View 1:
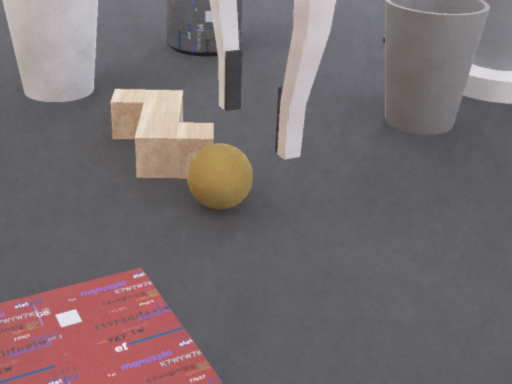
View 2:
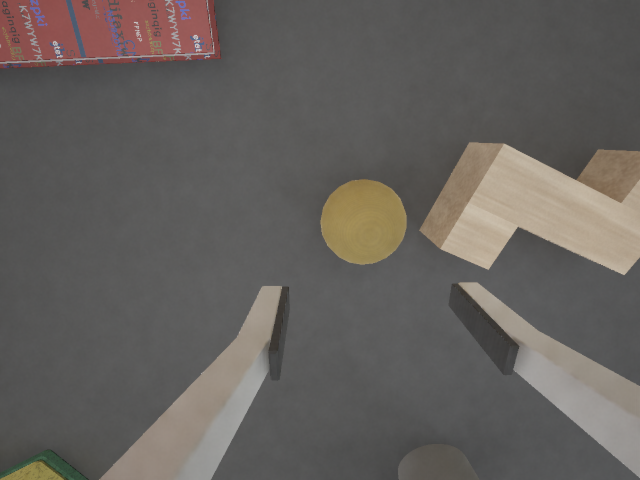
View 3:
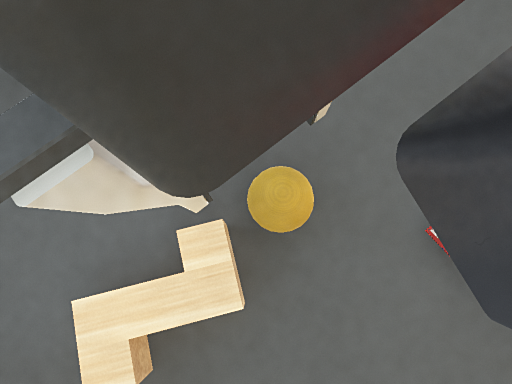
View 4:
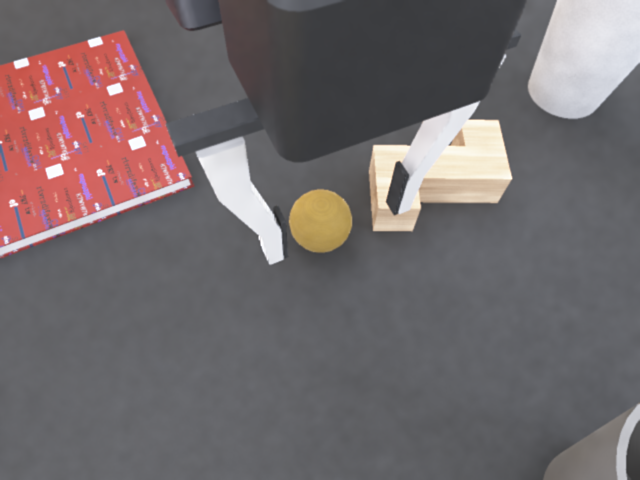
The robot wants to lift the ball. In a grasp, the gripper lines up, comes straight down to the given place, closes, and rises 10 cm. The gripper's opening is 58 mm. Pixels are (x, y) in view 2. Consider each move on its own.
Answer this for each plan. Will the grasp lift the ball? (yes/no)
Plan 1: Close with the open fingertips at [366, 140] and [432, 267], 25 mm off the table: no
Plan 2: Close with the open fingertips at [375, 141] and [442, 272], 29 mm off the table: no
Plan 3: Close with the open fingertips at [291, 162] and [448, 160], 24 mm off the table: no
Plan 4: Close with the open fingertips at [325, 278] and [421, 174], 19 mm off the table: yes
